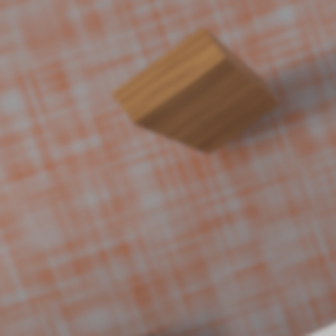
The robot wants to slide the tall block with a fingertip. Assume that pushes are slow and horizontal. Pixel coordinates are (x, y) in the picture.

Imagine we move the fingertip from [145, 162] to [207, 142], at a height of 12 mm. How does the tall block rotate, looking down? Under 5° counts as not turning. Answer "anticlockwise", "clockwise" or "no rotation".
anticlockwise
